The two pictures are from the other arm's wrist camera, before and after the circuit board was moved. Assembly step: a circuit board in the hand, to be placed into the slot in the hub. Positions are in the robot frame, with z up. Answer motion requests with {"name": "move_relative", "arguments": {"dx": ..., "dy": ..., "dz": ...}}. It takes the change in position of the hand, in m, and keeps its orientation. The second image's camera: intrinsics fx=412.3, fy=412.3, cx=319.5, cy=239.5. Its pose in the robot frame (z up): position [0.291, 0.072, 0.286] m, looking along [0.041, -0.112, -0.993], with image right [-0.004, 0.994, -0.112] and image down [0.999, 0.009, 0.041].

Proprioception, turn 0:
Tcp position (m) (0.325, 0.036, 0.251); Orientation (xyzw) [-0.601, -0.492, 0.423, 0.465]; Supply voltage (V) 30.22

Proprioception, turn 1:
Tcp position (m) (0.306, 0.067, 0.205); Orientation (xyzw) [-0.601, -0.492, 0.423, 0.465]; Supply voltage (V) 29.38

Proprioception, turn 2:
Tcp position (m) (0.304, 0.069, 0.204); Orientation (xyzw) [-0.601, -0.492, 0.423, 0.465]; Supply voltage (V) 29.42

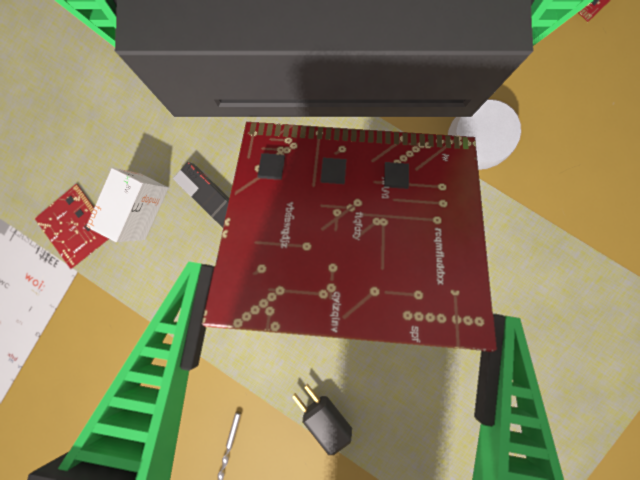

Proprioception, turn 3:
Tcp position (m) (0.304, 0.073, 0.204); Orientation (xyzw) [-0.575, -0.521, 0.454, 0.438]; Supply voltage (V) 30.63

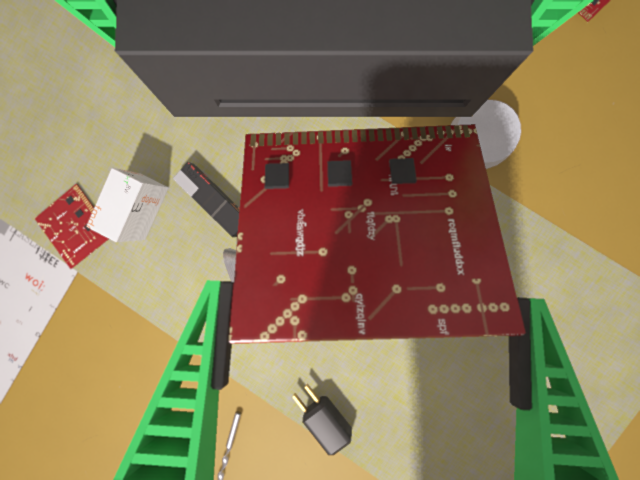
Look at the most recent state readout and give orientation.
[-0.575, -0.521, 0.454, 0.438]
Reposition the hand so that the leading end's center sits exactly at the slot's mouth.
{"name": "move_relative", "arguments": {"dx": -0.005, "dy": -0.004, "dz": 0.006}}
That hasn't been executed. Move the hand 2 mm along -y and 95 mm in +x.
{"name": "move_relative", "arguments": {"dx": 0.095, "dy": -0.002, "dz": 0.000}}
